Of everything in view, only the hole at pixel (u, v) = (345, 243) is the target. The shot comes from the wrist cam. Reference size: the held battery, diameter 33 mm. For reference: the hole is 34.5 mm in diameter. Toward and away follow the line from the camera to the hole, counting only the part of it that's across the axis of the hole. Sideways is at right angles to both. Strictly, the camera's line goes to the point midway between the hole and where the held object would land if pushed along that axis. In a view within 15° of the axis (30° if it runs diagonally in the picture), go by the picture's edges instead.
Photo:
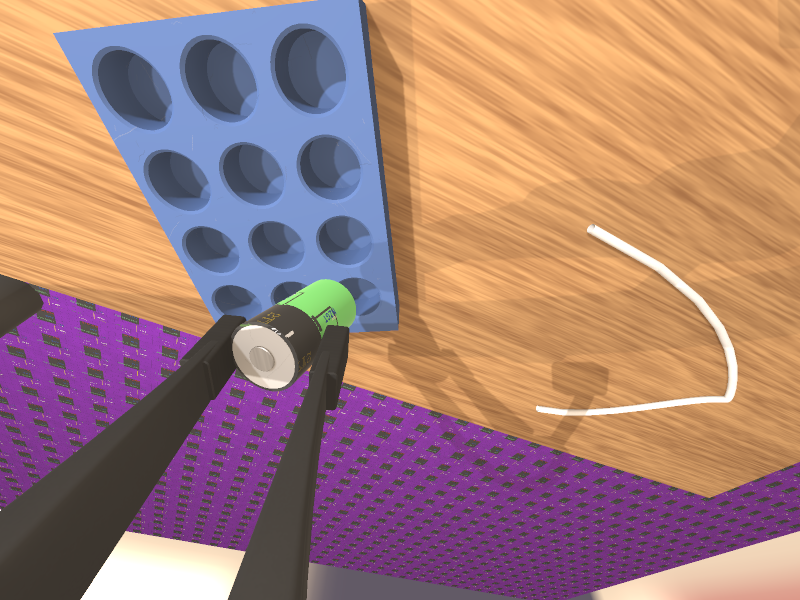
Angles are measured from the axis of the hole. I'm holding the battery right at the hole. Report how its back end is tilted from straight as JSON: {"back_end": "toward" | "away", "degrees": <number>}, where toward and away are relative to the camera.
{"back_end": "toward", "degrees": 10}
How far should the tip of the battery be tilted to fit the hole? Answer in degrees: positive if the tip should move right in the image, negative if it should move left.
-19°
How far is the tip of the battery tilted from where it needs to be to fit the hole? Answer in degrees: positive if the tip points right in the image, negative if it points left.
+19°
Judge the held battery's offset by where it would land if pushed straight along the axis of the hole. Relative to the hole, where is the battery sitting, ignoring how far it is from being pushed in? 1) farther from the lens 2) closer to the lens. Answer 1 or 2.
1
